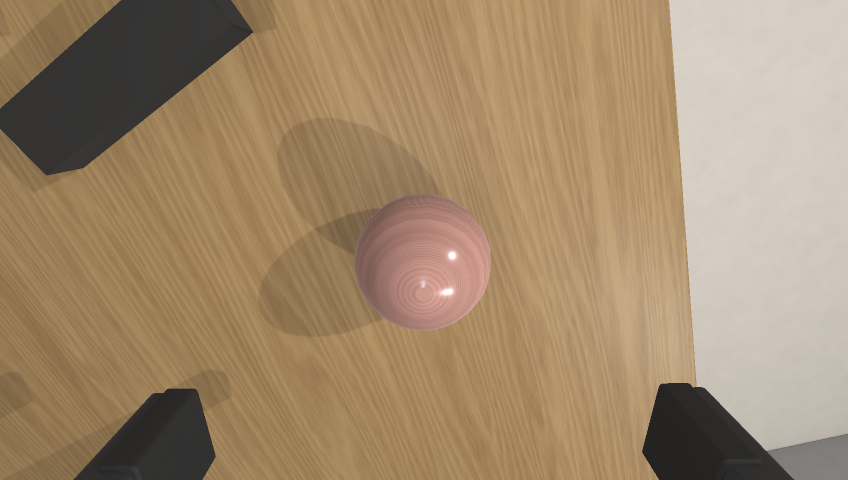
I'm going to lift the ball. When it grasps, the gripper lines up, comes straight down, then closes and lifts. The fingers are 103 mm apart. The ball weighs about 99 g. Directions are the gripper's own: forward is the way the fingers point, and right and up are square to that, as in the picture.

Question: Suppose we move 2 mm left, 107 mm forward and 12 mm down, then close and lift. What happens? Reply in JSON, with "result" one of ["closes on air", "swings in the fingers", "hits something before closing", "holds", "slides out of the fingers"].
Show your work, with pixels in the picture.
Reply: Open fingertips: (320, 273) and (521, 271)
Their height above the table: 35 mm
Way in: clear.
The fingers overlap it by 33 mm from their tips.
Width at the pads: 67 mm
Once gripped, the pads press on it about 5° from head-on.
Weight: about 99 g
Center of mass: (422, 261), 6 mm horizontally from the middle of where it's gripped
The pads can hold that.
Answer: {"result": "holds"}

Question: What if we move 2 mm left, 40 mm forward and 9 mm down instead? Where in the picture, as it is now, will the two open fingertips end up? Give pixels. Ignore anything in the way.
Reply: (271, 349) and (573, 346)

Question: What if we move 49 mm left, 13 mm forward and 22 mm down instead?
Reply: (80, 447) and (437, 443)

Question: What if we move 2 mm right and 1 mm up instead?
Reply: (215, 421) and (657, 416)

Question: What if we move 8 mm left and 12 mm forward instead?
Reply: (203, 386) and (593, 382)

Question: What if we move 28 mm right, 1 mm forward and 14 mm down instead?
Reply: (332, 463) and (746, 459)

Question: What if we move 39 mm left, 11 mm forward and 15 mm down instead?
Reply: (100, 433) and (472, 429)

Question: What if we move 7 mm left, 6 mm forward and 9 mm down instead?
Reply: (201, 431) and (600, 426)
